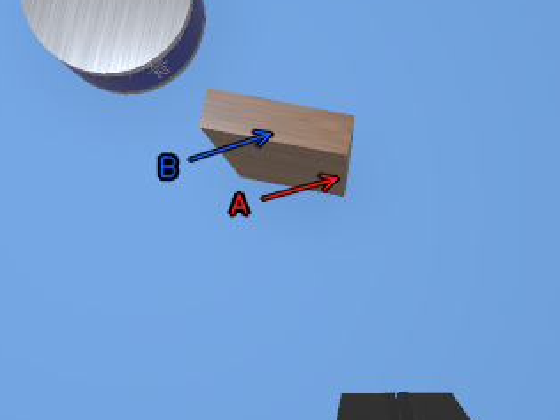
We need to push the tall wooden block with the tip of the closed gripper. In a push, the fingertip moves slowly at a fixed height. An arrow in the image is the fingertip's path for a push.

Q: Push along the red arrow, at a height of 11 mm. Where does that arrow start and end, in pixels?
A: From (263, 198) to (336, 178)

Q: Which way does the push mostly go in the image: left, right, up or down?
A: right

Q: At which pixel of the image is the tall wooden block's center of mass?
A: (287, 152)

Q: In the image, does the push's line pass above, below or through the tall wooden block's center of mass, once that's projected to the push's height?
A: Below it

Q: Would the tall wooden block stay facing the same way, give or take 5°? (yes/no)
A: no
